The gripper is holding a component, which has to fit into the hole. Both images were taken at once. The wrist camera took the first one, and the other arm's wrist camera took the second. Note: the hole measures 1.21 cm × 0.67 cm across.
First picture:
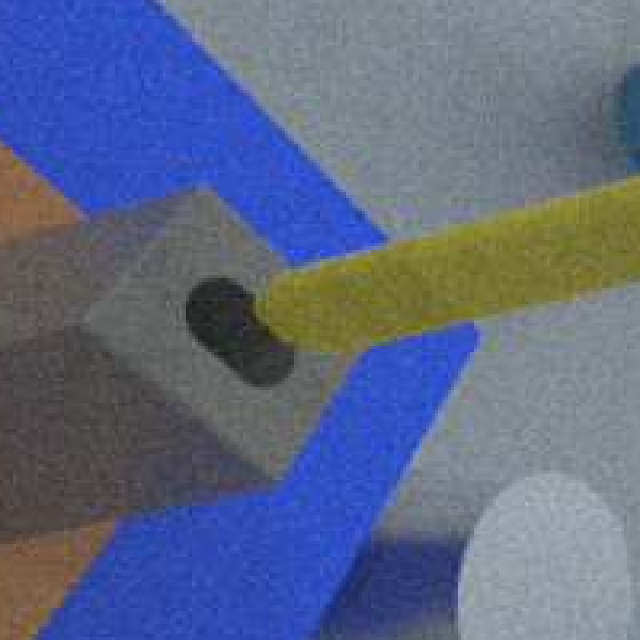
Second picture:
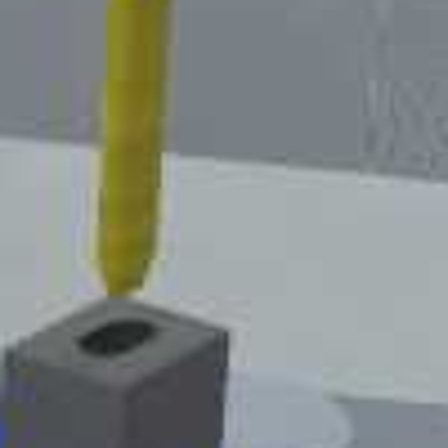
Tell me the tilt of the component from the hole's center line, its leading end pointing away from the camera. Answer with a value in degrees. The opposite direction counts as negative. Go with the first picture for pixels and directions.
1
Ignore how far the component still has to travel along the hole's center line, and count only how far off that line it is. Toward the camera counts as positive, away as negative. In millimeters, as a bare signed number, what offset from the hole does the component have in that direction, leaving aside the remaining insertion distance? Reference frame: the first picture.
2
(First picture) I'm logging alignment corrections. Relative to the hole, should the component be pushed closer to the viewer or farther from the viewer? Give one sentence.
It should be pushed farther from the viewer.
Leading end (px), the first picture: (279, 320)
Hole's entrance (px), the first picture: (242, 332)
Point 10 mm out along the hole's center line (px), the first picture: (327, 311)
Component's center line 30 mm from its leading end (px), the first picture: (553, 251)
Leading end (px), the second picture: (125, 289)
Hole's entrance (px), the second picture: (118, 337)
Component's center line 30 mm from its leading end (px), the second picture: (138, 31)
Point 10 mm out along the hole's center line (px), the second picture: (122, 256)
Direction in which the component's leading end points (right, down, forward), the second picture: [-0.06, 0.84, 0.54]
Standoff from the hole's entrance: 7 mm
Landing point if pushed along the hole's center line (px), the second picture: (122, 344)
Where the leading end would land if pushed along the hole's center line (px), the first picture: (220, 335)
